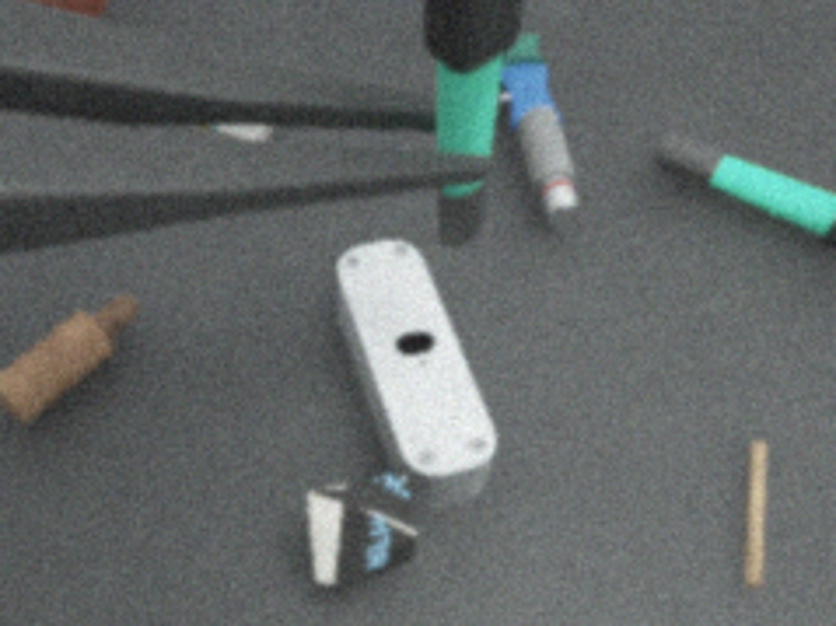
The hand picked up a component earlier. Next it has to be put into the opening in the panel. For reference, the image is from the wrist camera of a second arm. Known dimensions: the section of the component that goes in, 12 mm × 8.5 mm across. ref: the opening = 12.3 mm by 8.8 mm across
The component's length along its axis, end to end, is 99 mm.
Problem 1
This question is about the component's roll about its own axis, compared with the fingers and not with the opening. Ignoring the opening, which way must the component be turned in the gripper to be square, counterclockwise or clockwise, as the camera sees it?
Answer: It must be turned clockwise in the gripper.

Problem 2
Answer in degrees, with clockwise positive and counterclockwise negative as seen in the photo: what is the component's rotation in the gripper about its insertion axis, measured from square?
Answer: -24.0°

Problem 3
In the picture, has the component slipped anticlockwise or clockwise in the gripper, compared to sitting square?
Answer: anticlockwise

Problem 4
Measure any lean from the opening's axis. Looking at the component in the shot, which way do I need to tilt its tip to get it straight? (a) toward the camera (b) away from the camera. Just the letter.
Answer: a

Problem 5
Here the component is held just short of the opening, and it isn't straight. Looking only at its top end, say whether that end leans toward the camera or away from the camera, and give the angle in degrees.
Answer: Toward the camera, 8.5°

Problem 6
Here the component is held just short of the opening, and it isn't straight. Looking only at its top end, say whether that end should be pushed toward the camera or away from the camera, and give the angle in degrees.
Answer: Away from the camera, 8.5°

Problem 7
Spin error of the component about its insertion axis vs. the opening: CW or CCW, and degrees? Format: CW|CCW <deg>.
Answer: CCW 19.3

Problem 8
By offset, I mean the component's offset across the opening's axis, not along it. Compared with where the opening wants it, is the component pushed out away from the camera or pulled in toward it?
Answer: Pushed out

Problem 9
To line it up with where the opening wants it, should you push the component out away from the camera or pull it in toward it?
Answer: Pull in

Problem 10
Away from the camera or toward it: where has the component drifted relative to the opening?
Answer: Away from it

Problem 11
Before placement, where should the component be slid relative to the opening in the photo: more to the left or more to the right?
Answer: It should be slid more to the left.

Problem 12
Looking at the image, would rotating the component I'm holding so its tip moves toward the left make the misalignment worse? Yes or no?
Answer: No
